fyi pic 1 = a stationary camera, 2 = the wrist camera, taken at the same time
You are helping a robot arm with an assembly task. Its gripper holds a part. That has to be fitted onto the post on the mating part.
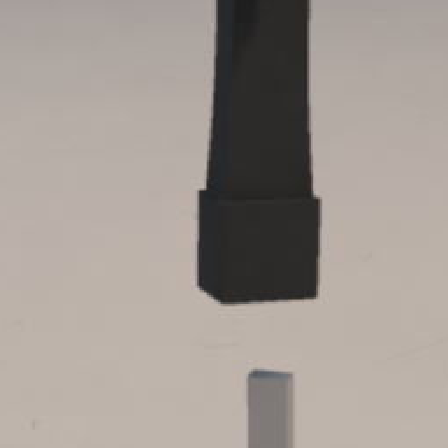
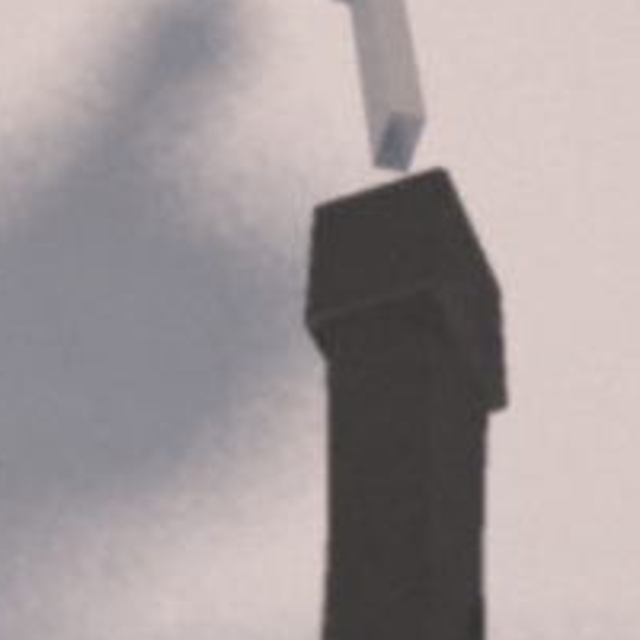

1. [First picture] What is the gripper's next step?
Swing the part's back end 6.1° to the near side, pivoting on its leading end. Turn it 38.0° clockwise, as seen from its back end. Move the part 1.6 mm right. Then slide it straight on.

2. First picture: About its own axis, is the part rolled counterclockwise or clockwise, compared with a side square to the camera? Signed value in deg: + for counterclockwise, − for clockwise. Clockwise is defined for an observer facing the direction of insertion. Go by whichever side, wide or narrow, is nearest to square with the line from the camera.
20.0
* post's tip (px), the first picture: [270, 375]
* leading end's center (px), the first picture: [256, 293]
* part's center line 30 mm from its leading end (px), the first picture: [261, 43]
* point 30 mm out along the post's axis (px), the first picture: [268, 138]
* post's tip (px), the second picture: [399, 143]
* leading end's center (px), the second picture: [409, 250]
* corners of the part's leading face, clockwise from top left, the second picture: [308, 204], [445, 160], [504, 293], [377, 331]
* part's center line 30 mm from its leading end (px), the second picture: [407, 574]
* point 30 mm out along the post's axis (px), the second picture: [447, 431]
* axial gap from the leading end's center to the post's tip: 10.6 mm
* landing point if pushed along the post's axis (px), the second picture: [394, 160]
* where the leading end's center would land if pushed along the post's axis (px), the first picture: [257, 374]
